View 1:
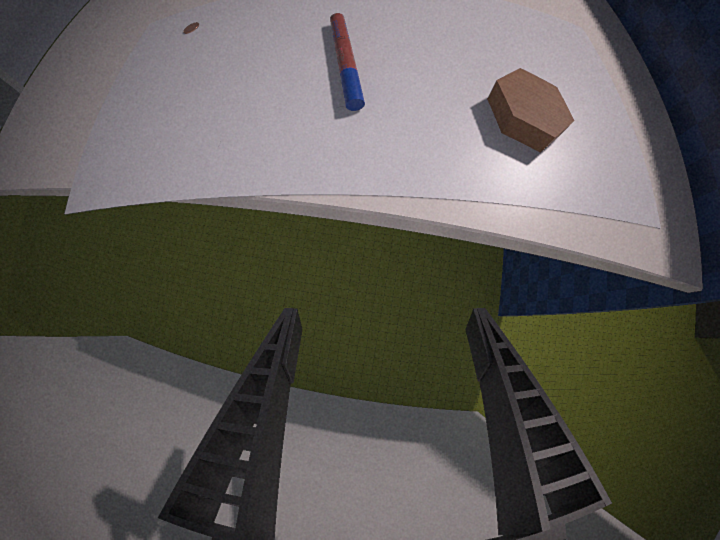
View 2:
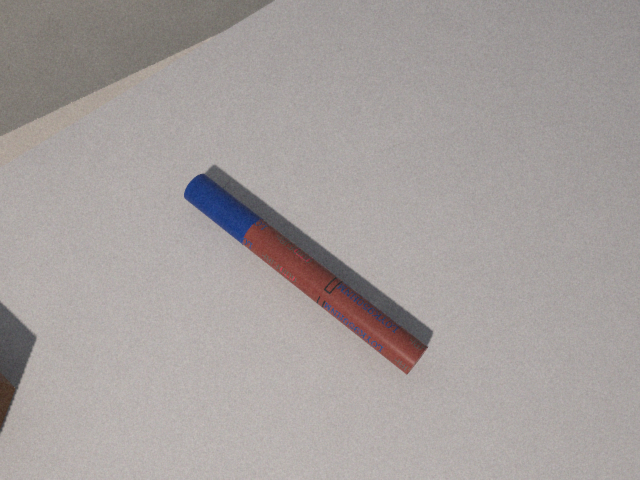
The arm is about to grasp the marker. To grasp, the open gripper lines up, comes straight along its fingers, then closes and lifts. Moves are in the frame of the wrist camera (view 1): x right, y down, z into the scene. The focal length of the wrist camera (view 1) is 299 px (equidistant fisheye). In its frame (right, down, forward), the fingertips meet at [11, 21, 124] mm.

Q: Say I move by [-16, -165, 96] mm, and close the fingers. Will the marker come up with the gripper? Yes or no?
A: Yes
